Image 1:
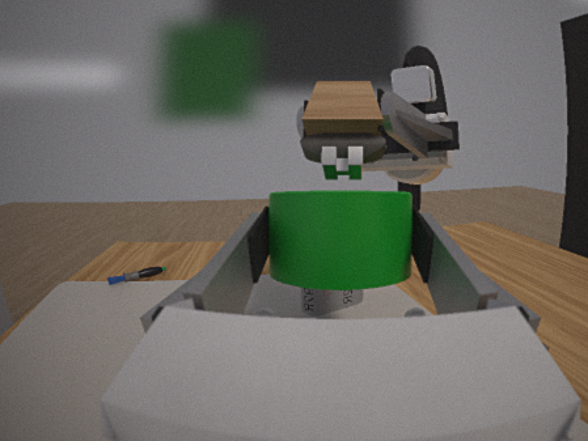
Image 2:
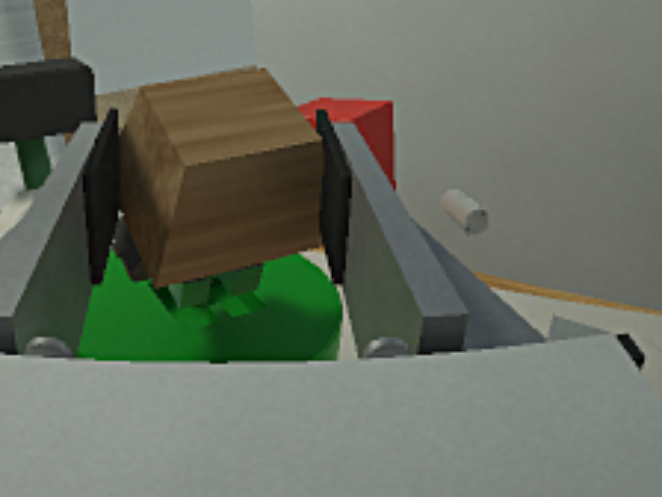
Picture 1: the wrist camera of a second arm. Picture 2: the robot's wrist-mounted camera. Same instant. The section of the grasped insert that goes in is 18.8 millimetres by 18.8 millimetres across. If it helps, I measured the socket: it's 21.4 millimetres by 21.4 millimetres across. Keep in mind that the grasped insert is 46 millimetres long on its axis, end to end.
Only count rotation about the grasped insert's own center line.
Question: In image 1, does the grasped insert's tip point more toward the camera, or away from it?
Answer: Toward
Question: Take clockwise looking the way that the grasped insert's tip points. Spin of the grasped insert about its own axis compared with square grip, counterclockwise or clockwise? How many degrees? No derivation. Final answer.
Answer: 23 deg counterclockwise
